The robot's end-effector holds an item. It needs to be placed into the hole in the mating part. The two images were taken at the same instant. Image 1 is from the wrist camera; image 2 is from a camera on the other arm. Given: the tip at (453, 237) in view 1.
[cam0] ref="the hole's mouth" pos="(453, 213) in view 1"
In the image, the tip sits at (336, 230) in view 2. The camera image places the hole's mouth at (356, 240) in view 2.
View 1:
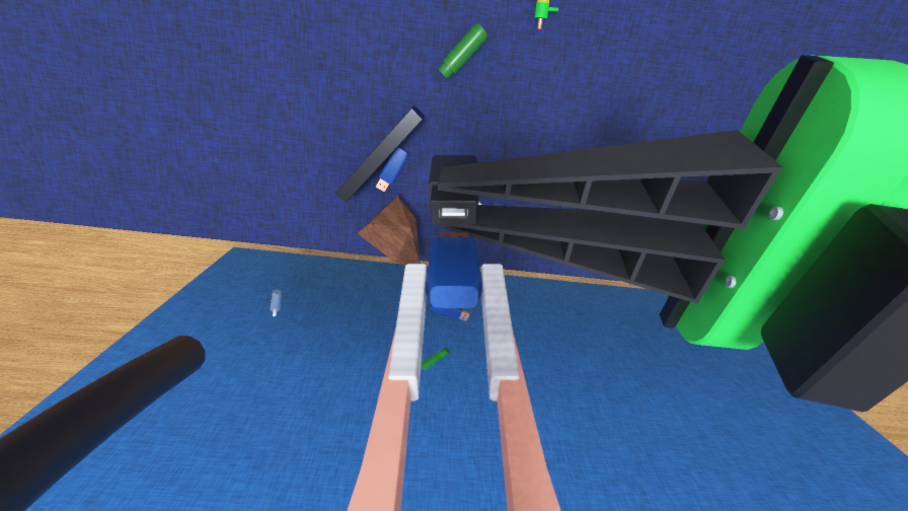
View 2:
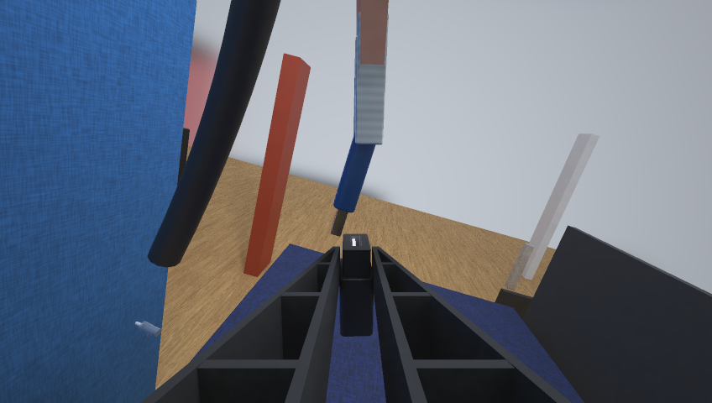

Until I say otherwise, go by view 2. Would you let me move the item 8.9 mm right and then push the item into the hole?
Not yet. Swing the item's tail end 17° left, pivoting on its tip. Then make that move, and push it straight in.
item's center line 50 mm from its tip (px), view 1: (453, 291)
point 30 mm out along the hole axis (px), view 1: (452, 258)
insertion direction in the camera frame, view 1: [0.01, -0.63, 0.78]
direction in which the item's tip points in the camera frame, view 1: [0.00, -0.37, 0.93]
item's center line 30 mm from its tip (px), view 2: (356, 166)
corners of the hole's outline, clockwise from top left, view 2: (350, 236), (360, 236), (362, 245), (350, 246)
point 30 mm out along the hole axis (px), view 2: (356, 174)
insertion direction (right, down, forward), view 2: [0.00, 0.97, 0.23]
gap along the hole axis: 5.0 mm
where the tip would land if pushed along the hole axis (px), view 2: (336, 241)
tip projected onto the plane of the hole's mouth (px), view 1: (454, 230)

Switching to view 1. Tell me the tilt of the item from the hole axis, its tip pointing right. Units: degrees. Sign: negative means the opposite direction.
0

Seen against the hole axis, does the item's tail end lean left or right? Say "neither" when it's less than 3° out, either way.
neither
